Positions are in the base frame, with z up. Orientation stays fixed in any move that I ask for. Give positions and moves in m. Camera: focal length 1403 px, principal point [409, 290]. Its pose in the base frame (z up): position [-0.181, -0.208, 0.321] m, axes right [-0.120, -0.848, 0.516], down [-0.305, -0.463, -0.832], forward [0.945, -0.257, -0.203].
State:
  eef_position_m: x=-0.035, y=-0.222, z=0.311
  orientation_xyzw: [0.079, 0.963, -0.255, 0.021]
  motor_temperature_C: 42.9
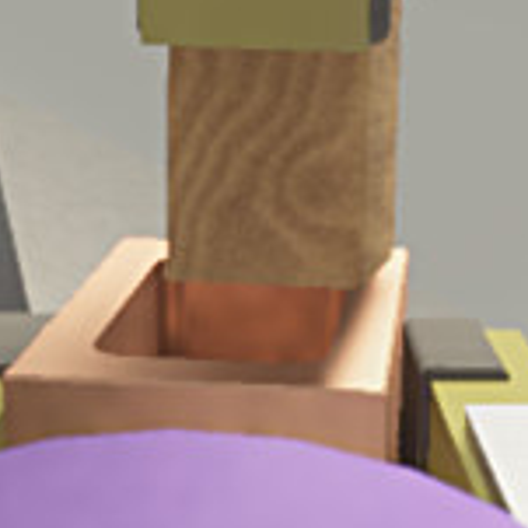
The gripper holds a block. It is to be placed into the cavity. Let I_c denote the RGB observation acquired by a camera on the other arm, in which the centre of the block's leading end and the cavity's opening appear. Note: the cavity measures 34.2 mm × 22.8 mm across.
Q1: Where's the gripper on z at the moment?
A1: 0.311 m
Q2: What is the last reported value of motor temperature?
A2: 42.9 C
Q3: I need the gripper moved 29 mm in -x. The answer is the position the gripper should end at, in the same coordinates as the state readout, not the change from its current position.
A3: x=-0.064, y=-0.222, z=0.311
